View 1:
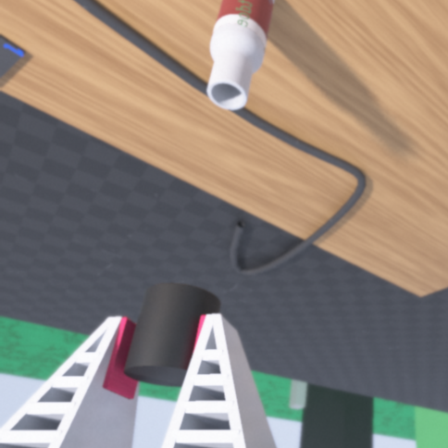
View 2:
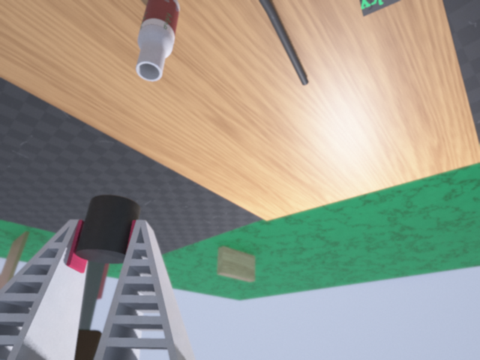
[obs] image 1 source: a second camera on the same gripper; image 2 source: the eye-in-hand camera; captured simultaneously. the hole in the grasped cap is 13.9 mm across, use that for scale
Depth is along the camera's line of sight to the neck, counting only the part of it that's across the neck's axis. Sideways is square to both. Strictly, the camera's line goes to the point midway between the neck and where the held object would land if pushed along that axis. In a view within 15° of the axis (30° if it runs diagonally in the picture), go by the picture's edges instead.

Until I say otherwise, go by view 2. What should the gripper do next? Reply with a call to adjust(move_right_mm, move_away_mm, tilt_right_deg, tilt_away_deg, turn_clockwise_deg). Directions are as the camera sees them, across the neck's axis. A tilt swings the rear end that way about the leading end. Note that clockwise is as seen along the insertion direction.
adjust(0.8, -0.4, 0, 0, 0)
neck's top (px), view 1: [227, 95]
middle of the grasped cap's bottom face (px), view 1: [184, 298]
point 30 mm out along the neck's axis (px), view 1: [210, 167]
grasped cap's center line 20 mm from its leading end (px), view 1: [166, 376]
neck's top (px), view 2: [148, 71]
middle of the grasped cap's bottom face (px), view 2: [116, 205]
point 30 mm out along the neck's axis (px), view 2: [138, 118]
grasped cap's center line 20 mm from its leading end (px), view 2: [104, 256]
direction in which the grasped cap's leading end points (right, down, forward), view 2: [0.02, -0.87, 0.49]
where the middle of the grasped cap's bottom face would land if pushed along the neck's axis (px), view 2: [147, 71]
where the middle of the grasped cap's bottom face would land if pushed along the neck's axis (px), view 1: [230, 95]
